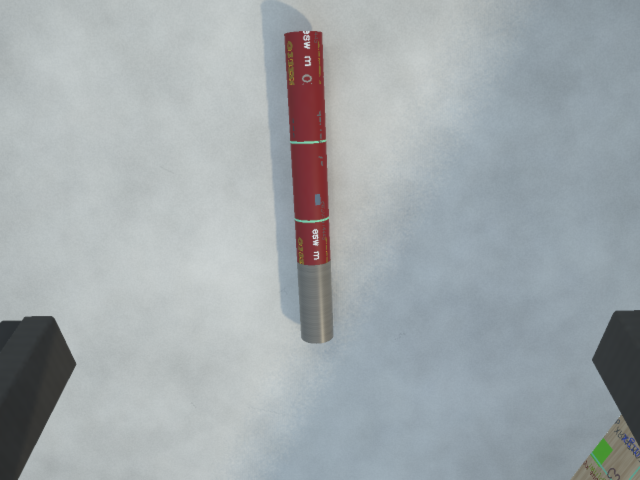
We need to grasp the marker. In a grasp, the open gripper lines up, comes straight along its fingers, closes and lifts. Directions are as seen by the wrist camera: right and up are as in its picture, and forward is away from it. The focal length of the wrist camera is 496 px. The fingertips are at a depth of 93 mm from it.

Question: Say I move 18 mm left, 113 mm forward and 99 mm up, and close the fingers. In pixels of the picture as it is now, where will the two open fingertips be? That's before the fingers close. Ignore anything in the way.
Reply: [161, 47] and [401, 42]

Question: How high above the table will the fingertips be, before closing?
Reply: 11 mm

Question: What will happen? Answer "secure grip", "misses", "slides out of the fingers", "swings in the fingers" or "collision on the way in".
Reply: secure grip
